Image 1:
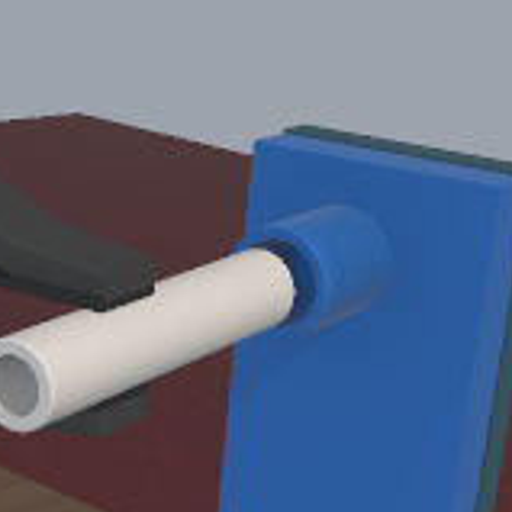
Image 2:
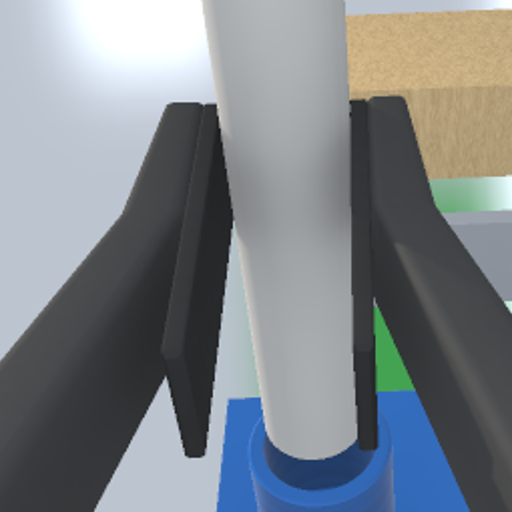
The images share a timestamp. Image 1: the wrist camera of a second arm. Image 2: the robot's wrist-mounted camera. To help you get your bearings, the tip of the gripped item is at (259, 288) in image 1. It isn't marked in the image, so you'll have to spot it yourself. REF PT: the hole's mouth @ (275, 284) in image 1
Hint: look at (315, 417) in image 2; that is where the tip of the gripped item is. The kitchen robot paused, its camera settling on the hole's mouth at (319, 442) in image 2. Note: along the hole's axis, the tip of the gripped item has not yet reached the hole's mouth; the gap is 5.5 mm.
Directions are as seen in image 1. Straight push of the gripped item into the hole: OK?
Yes. It's lined up and straight, so guide it straight in.
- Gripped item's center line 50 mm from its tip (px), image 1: (90, 355)
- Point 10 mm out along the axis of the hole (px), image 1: (246, 295)
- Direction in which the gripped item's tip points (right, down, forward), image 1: [0.53, -0.34, 0.78]
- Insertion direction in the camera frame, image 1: [0.53, -0.33, 0.78]
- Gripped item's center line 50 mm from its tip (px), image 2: (284, 113)
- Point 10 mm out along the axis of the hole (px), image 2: (314, 396)
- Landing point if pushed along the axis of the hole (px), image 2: (317, 443)
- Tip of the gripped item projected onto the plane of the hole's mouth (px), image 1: (274, 282)
